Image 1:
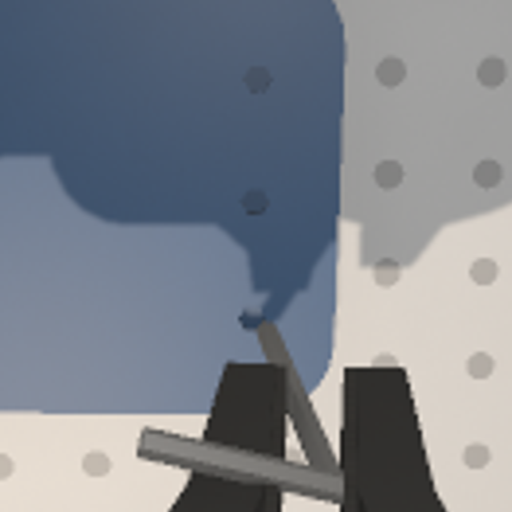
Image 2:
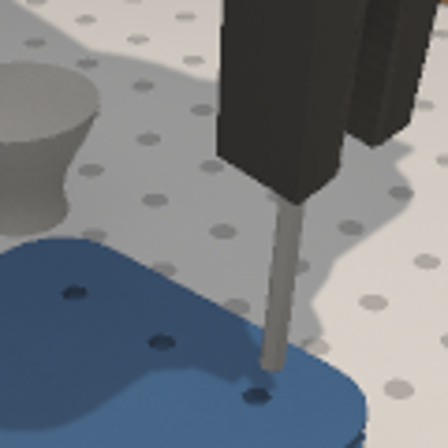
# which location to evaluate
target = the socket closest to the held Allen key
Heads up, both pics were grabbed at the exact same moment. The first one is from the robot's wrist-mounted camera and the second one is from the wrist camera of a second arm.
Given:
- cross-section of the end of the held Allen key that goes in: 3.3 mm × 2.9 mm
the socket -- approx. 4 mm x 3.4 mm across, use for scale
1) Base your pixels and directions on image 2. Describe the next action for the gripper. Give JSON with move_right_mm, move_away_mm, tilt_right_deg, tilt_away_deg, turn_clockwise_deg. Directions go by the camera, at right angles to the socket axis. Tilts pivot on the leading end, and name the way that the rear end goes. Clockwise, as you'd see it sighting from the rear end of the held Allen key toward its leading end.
{"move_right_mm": -1.7, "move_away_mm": -1.0, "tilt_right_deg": -3, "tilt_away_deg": -2, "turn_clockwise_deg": -15}
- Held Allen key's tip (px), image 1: [266, 331]
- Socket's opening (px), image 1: [252, 318]
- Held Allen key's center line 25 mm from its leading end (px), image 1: [290, 387]
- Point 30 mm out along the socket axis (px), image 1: [262, 379]
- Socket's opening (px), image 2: [256, 396]
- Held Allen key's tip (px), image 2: [271, 365]
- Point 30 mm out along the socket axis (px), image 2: [265, 192]
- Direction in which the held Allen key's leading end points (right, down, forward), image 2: [-0.03, 0.83, 0.56]
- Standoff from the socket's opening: 4 mm
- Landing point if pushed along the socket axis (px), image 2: [270, 392]
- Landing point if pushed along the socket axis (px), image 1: [265, 324]
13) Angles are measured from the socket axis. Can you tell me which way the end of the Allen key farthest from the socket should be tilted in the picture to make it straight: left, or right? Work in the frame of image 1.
Left
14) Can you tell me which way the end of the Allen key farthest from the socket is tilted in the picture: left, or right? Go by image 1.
Right
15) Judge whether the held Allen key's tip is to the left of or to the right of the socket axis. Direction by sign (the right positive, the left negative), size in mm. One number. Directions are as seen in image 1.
2
